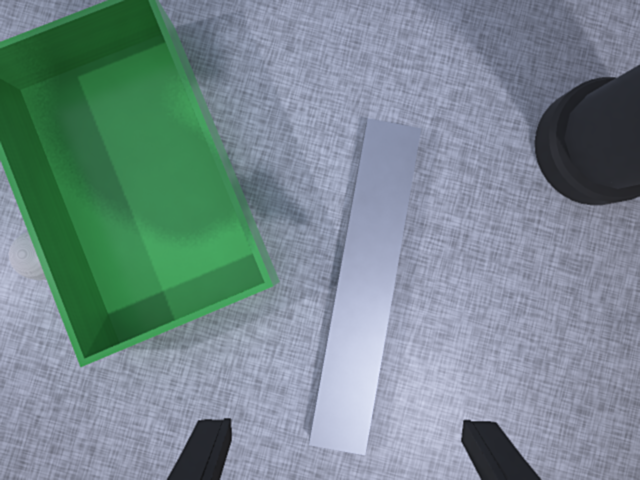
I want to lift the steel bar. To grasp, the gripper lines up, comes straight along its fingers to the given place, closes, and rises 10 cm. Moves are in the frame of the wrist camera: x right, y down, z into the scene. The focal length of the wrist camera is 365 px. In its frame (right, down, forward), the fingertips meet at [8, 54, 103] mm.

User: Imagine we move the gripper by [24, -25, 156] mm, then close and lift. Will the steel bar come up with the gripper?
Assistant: Yes.

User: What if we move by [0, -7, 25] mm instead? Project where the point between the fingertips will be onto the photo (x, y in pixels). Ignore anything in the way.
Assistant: [342, 372]
